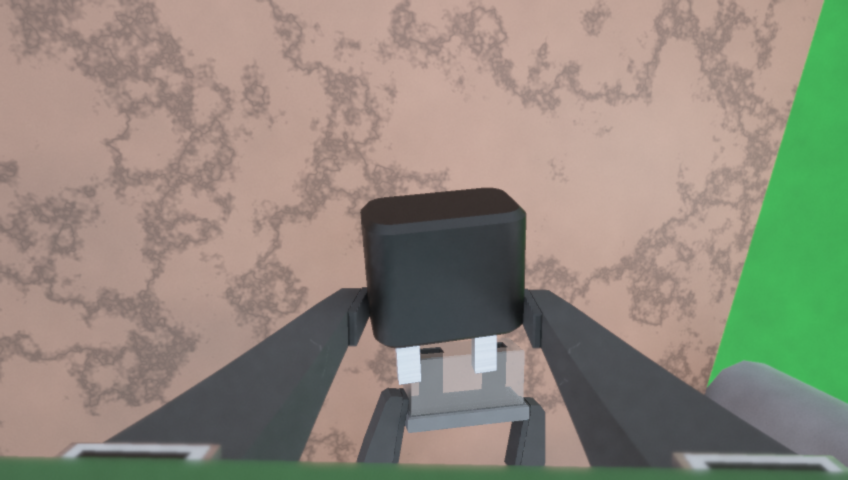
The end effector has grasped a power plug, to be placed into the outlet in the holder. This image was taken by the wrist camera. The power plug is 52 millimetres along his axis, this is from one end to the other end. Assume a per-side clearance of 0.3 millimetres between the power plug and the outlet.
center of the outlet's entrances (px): [463, 347]
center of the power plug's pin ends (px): [446, 374]
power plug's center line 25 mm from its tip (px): [444, 297]
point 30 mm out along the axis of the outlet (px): [464, 259]
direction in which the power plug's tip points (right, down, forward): [0.04, 0.92, 0.38]
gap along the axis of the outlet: 2 mm
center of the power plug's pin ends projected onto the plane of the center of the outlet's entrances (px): [446, 380]
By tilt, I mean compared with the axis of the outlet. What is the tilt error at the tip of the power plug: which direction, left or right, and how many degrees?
Right, 2°
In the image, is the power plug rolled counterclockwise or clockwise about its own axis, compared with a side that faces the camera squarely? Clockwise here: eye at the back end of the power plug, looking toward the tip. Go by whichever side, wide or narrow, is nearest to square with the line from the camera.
counterclockwise
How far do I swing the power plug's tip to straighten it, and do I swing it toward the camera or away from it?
13°, toward the camera
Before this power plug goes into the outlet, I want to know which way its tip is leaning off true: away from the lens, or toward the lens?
Away from the lens
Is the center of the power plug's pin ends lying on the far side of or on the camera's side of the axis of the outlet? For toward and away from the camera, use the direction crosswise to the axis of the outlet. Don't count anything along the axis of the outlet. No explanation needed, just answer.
camera's side
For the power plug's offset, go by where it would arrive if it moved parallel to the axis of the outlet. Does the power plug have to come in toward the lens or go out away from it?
out
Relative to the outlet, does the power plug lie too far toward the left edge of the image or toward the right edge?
It lies too far toward the left edge.
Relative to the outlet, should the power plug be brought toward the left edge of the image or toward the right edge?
It should be brought toward the right edge.
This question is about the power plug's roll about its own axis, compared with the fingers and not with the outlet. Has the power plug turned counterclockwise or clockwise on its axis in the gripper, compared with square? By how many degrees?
12° counterclockwise
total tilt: 14°
